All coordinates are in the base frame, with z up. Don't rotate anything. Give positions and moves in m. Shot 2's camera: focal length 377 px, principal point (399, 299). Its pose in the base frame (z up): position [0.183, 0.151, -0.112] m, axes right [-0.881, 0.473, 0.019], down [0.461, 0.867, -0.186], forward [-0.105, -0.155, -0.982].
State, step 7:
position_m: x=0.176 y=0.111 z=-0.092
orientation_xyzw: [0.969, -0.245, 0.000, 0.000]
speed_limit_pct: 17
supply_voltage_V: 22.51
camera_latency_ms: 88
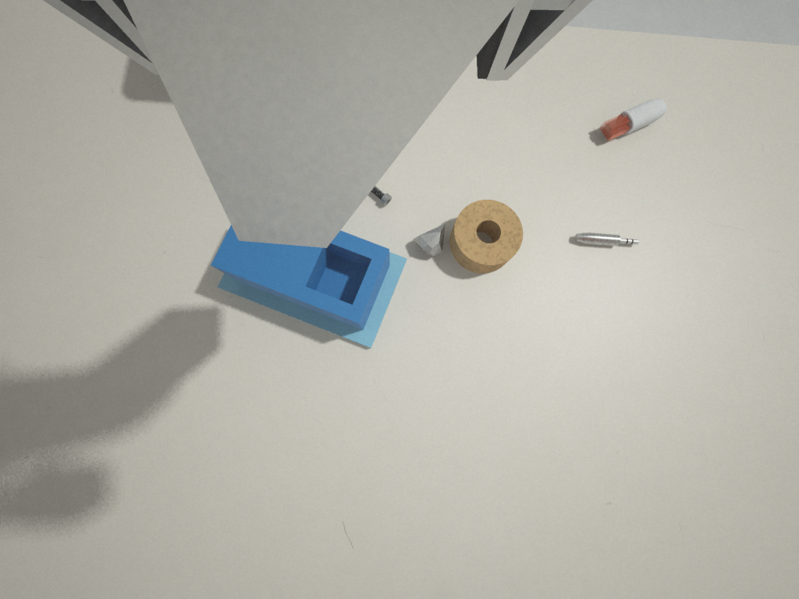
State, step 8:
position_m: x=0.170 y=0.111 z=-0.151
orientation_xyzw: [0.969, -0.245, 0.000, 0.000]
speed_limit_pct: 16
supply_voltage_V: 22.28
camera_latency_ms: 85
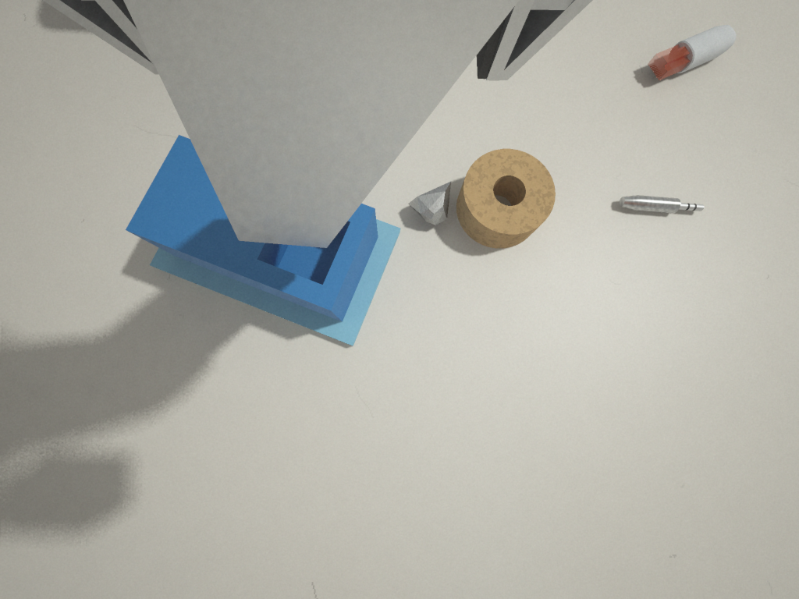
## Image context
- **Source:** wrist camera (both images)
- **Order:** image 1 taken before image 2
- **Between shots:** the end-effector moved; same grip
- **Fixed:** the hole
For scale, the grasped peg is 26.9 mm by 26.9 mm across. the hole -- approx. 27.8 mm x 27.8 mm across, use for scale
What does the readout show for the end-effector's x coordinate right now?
0.170 m

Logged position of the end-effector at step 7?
x=0.176 y=0.111 z=-0.092

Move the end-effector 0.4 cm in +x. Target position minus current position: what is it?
x=0.004 y=0.000 z=0.000
